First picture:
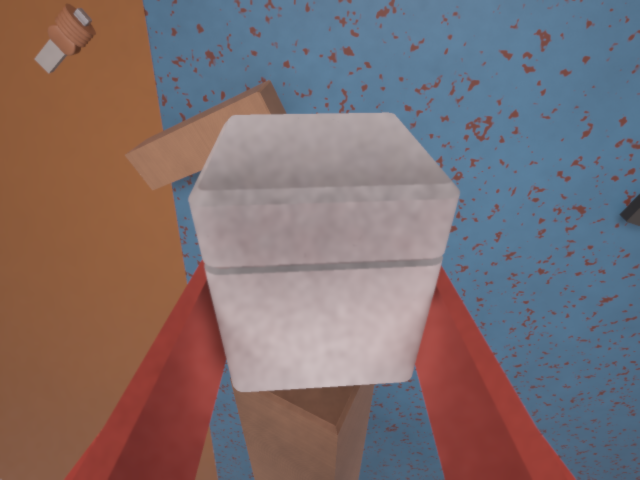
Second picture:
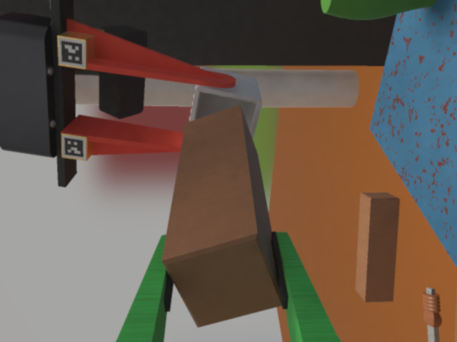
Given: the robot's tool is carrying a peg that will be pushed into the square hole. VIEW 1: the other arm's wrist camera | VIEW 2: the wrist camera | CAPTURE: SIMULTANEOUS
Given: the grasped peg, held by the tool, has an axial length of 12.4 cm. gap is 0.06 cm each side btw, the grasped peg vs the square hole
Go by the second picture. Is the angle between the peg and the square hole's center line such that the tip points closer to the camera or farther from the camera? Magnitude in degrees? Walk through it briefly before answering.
If it were straight, the peg would be seen about 24° from end-on
It's seen about 24° from end-on
Its rear end leans 24 - 24 = 0°
So: 0 degrees

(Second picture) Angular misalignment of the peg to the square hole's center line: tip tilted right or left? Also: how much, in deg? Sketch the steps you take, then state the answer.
Tip at (222, 138)
50 mm back along its center line: (223, 179)
If it were straight, that would be at (222, 179)
The difference has a component of 0.5 px right
At about 2.05 px/mm, that's 0.5 / 2.05 = 0.2 mm
Its rear end leans asin(0.2 / 50) = 0° that way
So: 0 degrees

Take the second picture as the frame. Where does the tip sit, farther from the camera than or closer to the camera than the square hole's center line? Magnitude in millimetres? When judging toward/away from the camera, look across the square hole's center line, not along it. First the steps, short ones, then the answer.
The second picture: tip at (222, 138), square hole at (222, 124)
The first picture: tip at (310, 354), square hole at (318, 316)
Let g be the gap along the axis, d the offset away from the second picture's camera, and s the offset to the right in the second picture
s ≈ -0.4 mm
In the second picture it looks 8.1 mm out along the axis: 0.37 g + 0.93 d = 8.1
In the first picture it looks 10.9 mm out along the axis: 0.67 g - 0.11 d - 0.73 s = 10.9
Solving: g = 16.2 mm, d = 2.3 mm
So: 2.3 mm farther

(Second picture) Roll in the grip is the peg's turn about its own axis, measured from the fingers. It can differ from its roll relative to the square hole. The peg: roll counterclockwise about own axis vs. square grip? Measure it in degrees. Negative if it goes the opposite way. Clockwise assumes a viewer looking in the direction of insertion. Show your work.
Across its tip, its midline runs from (197, 146) to (247, 130)
Square in the fingers, that would run from (196, 138) to (248, 137)
So it's rolled about 18° counterclockwise
So: 18

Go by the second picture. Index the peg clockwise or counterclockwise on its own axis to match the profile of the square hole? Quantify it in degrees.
31 degrees clockwise

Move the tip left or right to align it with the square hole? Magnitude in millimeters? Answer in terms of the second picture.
0.4 mm right

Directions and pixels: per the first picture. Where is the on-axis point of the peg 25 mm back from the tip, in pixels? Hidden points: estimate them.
(311, 400)

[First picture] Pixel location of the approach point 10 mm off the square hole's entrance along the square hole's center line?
(318, 341)

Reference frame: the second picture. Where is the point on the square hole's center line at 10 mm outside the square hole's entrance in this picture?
(223, 130)

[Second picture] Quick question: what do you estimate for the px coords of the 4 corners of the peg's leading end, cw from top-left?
(188, 123), (239, 106), (255, 152), (206, 167)

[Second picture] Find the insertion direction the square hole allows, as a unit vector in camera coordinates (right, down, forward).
[-0.01, -0.48, 0.88]

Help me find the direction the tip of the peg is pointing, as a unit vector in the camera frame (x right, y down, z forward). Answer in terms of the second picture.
[-0.01, -0.48, 0.88]

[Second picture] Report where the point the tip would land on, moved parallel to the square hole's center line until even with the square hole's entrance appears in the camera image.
(222, 127)

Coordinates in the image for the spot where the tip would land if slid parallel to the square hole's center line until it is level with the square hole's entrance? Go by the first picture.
(309, 317)

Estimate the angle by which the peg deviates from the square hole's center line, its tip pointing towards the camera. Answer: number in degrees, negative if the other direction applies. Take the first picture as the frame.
0
